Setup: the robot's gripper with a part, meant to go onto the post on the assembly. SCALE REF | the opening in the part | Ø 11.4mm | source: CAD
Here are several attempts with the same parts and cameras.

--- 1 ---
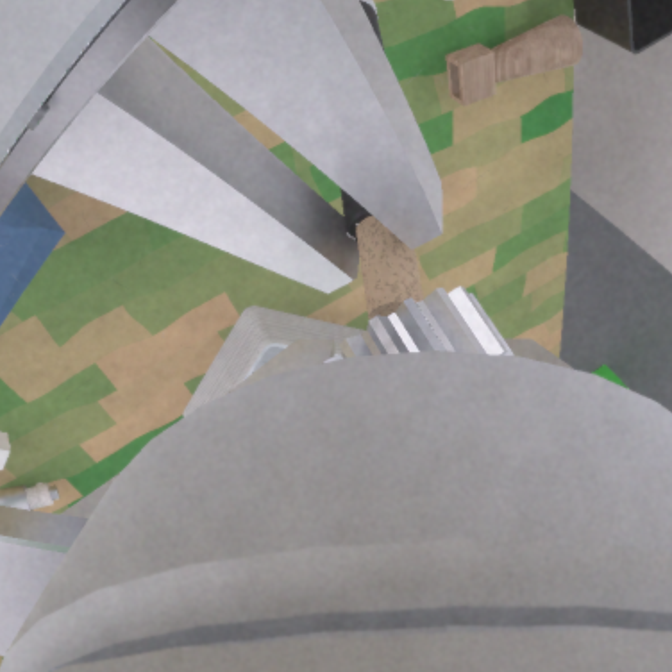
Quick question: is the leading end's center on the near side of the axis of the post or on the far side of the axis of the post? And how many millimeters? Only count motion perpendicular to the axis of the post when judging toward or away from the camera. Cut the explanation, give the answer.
Near side, 1.8 mm
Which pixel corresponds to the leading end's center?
[396, 343]
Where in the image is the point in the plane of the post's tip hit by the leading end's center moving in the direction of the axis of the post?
[391, 310]
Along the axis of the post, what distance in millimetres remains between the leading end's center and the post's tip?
6.6 mm

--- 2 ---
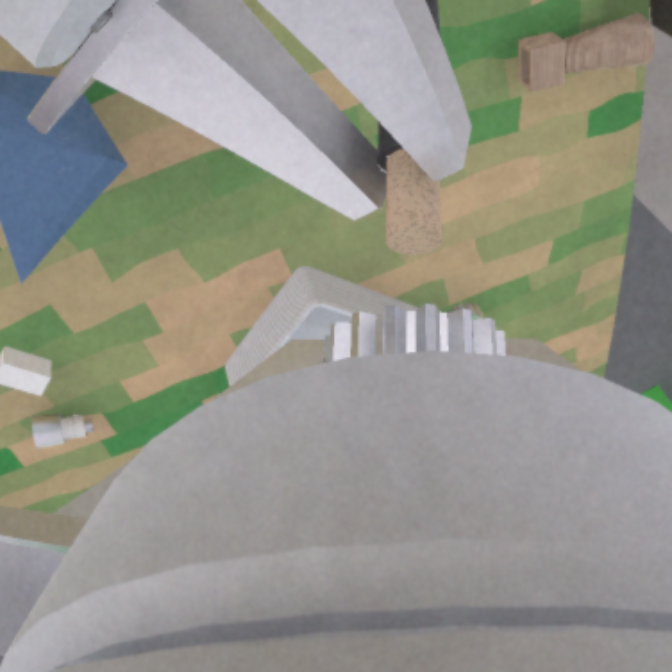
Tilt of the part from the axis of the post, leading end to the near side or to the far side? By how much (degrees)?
0°
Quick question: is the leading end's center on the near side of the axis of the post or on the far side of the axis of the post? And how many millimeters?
0.0 mm
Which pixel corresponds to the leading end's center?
[414, 341]
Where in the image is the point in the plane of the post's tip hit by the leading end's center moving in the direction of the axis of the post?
[413, 241]
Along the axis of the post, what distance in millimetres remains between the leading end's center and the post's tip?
21.0 mm

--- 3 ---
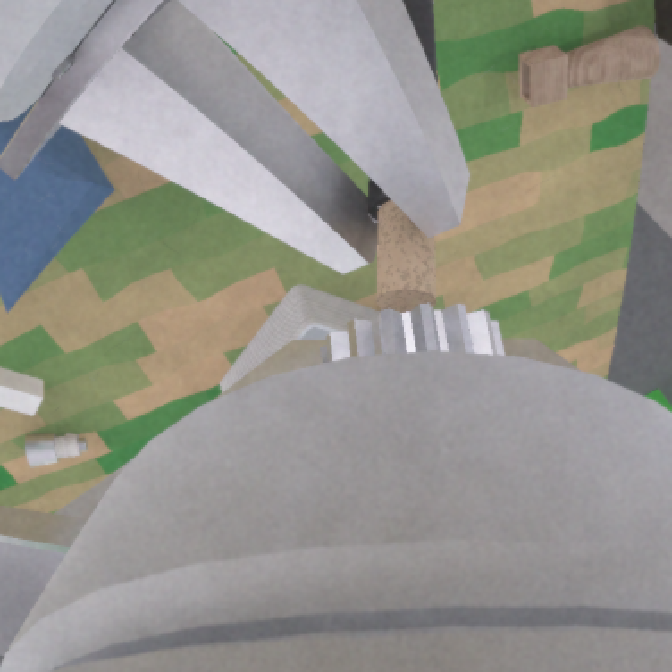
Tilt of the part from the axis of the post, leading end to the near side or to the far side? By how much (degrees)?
0°
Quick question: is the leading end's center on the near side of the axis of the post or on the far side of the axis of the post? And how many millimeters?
Far side, 2.7 mm
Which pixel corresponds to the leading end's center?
[410, 341]
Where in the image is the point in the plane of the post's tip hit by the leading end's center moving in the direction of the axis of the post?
[409, 308]
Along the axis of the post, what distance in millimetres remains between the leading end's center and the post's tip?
6.7 mm

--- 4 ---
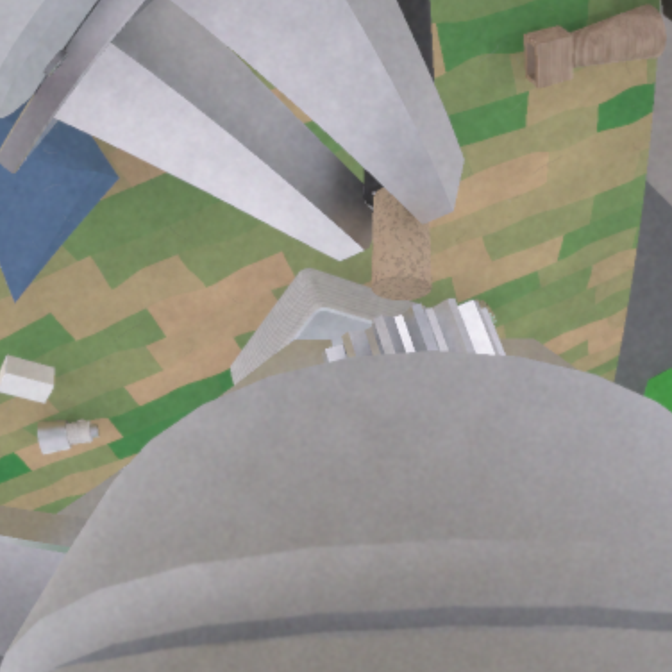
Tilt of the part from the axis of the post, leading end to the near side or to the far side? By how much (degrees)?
0°
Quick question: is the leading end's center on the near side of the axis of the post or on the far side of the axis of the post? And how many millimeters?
Far side, 3.4 mm
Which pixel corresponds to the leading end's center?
[403, 343]
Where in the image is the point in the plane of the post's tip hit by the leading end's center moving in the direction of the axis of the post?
[403, 296]
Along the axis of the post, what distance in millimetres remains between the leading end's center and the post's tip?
9.3 mm

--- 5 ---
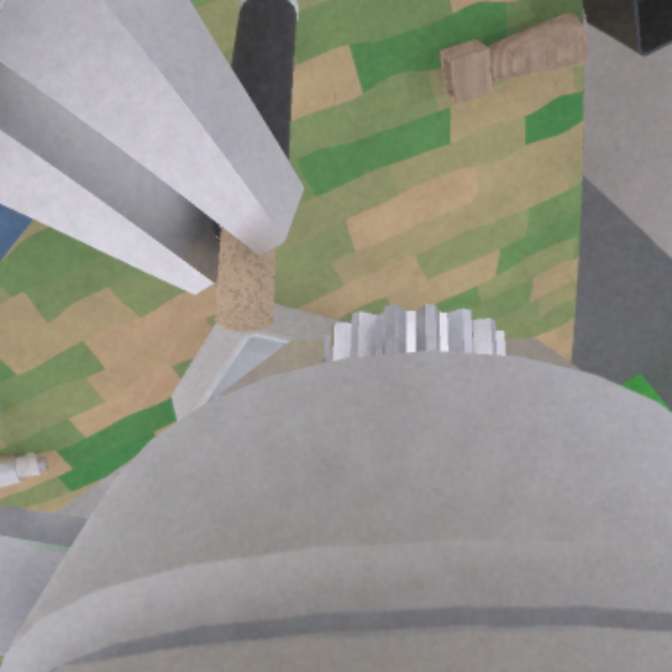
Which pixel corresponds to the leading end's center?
[414, 341]
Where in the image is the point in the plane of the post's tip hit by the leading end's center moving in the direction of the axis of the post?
[413, 317]
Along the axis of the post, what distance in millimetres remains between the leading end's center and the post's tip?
4.8 mm

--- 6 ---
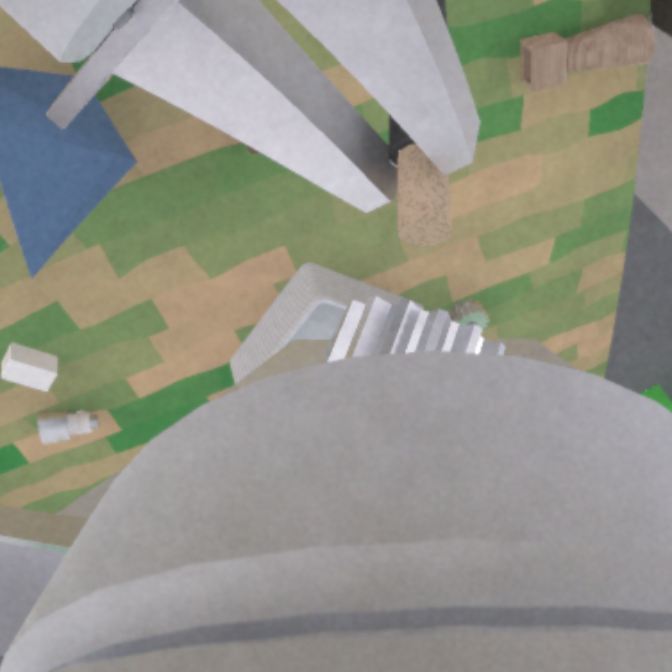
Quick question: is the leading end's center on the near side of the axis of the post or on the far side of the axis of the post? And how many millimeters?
Near side, 3.2 mm
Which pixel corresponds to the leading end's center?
[427, 342]
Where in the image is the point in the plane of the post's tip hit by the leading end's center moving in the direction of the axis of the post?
[424, 224]
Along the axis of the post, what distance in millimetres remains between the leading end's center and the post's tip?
25.2 mm
